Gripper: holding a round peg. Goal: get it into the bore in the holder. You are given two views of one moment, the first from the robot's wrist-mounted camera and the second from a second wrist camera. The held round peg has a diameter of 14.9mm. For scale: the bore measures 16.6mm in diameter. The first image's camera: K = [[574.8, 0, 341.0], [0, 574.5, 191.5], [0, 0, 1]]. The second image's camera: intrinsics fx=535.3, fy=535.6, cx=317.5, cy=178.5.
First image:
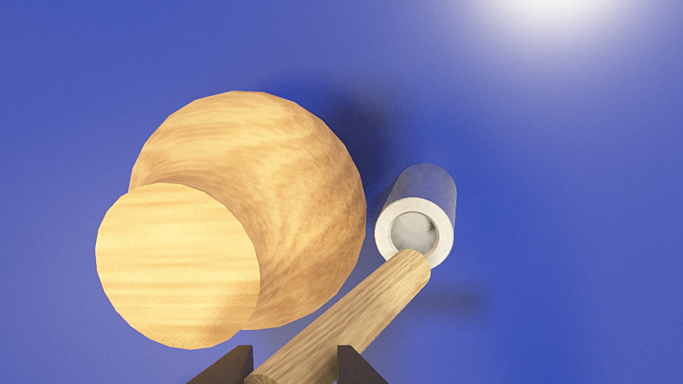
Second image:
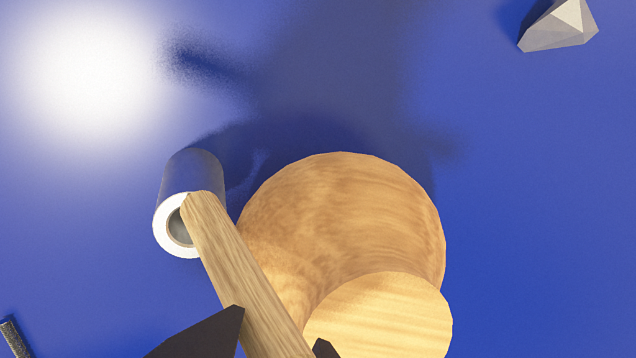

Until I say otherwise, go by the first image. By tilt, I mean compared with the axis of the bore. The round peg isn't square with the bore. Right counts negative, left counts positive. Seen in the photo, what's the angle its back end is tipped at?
16°
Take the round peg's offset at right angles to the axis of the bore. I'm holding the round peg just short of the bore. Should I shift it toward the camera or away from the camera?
I should shift it toward the camera.
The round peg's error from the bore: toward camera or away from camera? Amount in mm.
Away from camera, 10.3 mm.
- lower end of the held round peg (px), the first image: [410, 269]
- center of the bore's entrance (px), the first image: [413, 235]
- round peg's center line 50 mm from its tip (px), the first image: [344, 330]
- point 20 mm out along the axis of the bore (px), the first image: [407, 256]
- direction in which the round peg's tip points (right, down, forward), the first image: [0.47, -0.23, 0.85]
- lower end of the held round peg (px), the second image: [200, 208]
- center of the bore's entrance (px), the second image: [190, 226]
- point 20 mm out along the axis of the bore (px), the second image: [188, 250]
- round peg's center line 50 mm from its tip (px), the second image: [242, 286]
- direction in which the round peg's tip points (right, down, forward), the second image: [-0.43, -0.42, 0.80]
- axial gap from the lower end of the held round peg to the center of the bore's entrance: 5.6 mm
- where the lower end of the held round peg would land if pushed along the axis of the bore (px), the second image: [200, 202]
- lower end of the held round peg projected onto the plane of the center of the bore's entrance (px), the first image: [411, 263]
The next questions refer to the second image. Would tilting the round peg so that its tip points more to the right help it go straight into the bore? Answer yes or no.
yes
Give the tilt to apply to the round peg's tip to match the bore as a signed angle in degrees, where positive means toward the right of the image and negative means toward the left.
+15°
